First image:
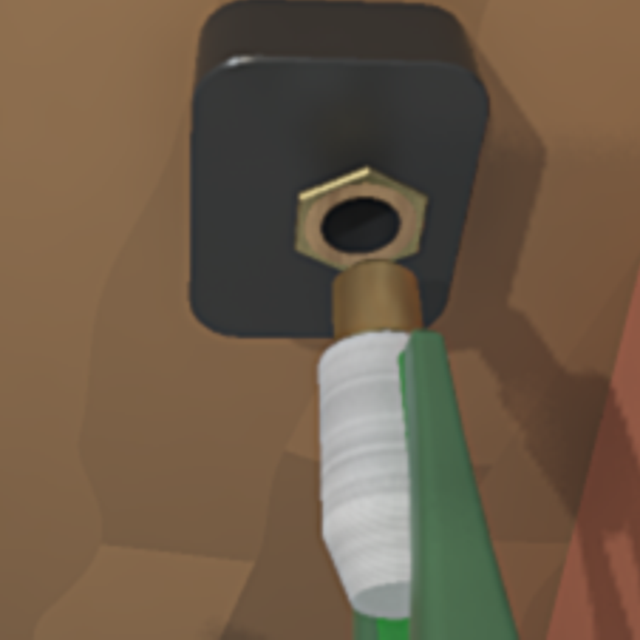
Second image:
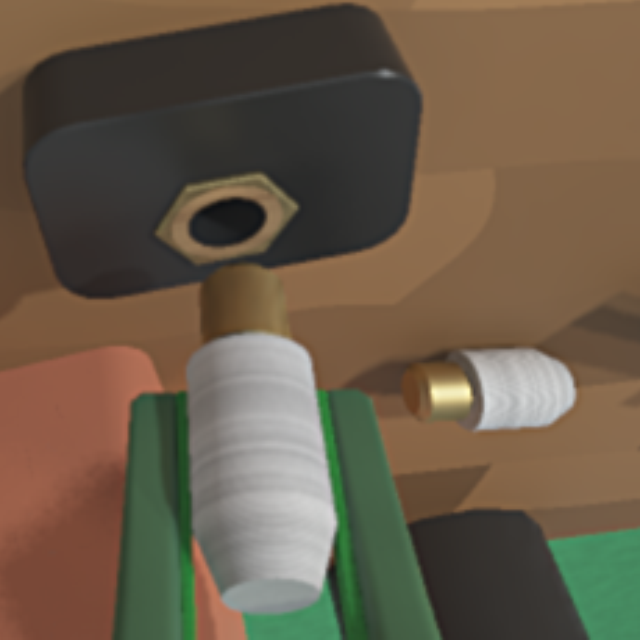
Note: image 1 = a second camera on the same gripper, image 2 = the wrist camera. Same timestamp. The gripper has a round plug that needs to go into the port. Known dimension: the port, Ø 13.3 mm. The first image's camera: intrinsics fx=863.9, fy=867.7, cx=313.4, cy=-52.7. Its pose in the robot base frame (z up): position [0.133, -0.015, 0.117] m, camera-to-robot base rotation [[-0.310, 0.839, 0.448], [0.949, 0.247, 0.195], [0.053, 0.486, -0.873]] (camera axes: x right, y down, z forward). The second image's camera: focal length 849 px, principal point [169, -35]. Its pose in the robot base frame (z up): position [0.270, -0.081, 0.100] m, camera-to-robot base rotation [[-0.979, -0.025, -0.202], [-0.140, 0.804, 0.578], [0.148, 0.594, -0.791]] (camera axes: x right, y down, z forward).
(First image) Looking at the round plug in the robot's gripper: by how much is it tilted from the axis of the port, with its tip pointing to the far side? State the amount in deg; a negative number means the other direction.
-7
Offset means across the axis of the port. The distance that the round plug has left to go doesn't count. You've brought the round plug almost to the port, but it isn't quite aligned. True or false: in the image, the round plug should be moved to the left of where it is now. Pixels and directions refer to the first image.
True
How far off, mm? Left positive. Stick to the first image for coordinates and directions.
-1.0 mm
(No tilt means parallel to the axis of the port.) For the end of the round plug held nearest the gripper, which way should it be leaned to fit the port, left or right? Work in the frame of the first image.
right
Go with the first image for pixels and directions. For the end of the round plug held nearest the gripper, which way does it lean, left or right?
left
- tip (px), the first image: [373, 275]
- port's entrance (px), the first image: [360, 226]
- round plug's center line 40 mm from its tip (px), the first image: [400, 588]
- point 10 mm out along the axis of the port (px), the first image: [367, 276]
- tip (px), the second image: [240, 279]
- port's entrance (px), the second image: [227, 222]
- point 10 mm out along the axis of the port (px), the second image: [240, 277]
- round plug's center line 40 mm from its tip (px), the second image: [269, 585]
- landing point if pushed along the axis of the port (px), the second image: [227, 226]
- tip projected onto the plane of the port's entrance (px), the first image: [367, 226]
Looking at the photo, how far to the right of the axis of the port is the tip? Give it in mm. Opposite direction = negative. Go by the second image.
-0.2
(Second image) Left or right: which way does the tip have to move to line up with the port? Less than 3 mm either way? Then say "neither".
neither
